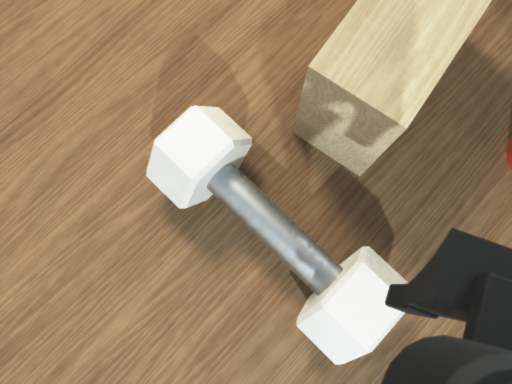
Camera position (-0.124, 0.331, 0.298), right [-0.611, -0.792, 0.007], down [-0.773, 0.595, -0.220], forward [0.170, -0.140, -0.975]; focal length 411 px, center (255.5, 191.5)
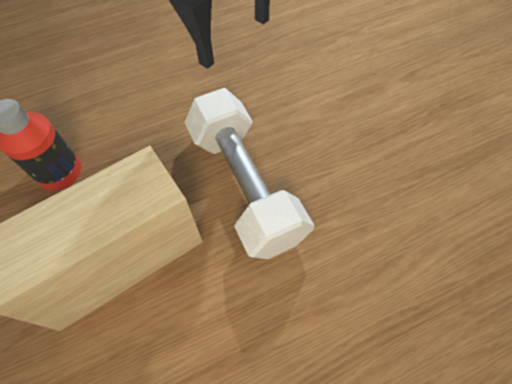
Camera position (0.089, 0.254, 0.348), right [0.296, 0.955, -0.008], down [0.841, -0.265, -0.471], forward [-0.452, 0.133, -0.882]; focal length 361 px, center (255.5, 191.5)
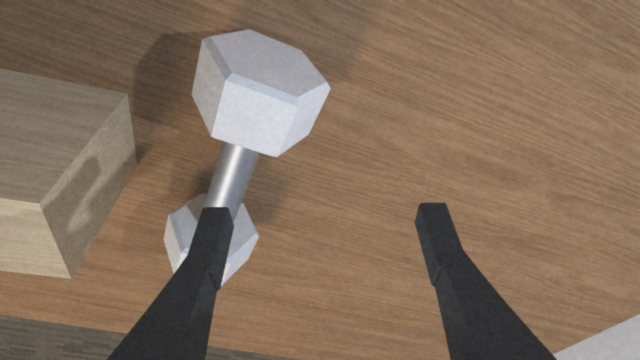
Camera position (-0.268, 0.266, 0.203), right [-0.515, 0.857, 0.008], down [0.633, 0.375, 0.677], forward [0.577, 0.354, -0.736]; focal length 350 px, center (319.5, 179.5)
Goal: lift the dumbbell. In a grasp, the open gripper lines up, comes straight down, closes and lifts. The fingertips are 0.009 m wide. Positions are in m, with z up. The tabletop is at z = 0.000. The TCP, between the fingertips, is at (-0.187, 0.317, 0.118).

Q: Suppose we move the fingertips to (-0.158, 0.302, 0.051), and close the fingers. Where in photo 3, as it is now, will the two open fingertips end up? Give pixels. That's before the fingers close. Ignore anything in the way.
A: (206, 143) and (331, 140)

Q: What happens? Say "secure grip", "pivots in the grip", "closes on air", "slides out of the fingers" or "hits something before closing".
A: slides out of the fingers

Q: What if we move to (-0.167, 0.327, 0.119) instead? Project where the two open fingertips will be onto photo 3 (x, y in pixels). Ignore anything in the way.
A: (234, 255) and (400, 252)

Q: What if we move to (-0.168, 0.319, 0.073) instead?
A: (237, 171) and (372, 168)
